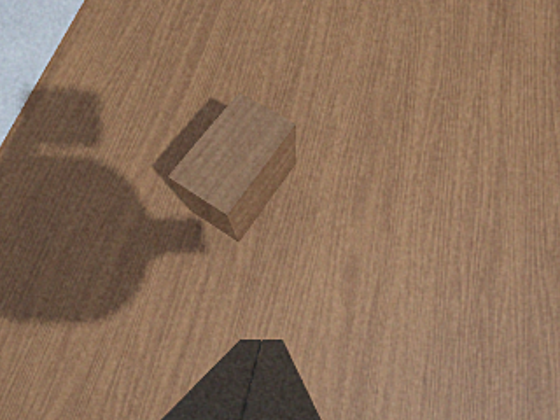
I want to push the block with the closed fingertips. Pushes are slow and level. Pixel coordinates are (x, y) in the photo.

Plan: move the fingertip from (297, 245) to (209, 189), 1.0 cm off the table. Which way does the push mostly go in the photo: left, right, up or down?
left

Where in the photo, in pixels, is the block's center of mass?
(239, 169)

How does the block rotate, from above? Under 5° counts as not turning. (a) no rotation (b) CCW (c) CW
c
